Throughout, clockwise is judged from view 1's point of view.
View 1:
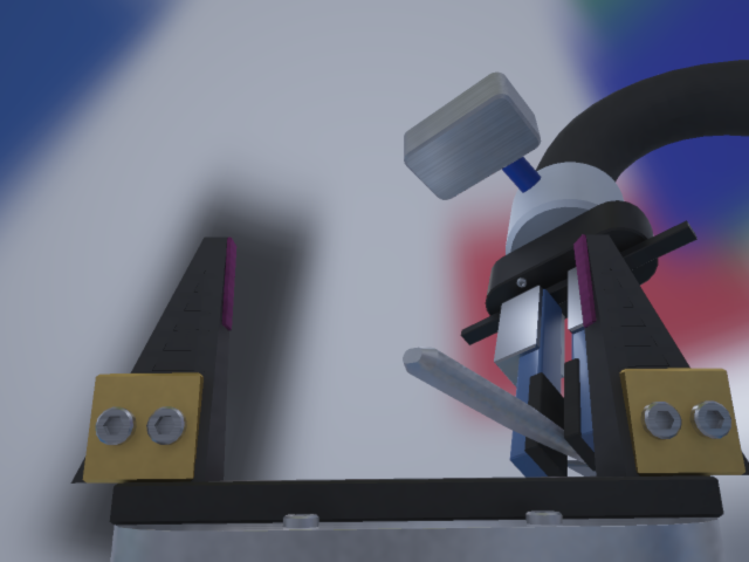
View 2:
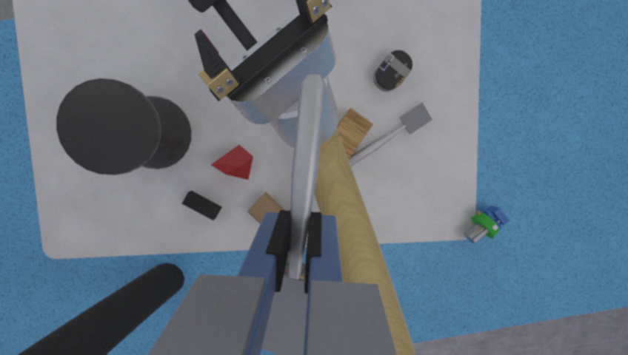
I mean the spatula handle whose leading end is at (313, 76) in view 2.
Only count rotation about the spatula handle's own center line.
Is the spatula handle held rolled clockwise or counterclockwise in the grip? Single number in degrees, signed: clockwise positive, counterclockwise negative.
18

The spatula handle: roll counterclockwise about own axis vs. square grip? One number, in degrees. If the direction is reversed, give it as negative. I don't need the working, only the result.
-18
